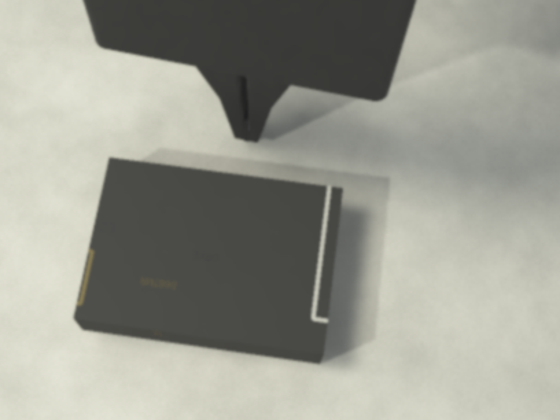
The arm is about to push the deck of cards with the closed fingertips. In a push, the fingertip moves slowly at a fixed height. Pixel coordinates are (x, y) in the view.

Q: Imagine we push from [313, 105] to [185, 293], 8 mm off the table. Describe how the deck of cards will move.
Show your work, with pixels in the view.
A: In the view, it goes mostly down.
The center of mass is at [212, 259].
The push's line passes through the center of mass.
Pushing down, through the center of mass, slides it with almost no turn.
Answer: It slides along with almost no turn.
